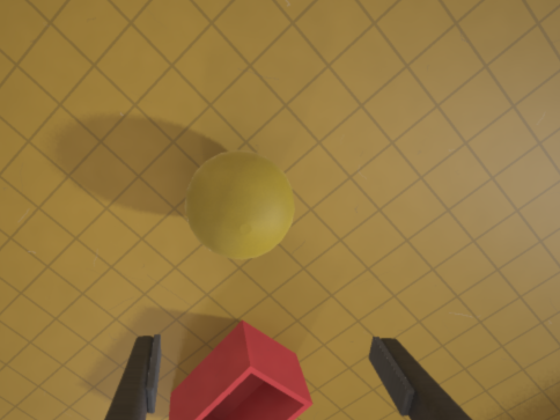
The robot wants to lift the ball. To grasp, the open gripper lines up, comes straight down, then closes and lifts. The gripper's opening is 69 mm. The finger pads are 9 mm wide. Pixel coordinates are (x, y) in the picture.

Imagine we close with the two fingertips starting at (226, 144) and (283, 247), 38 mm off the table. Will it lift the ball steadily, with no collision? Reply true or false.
true
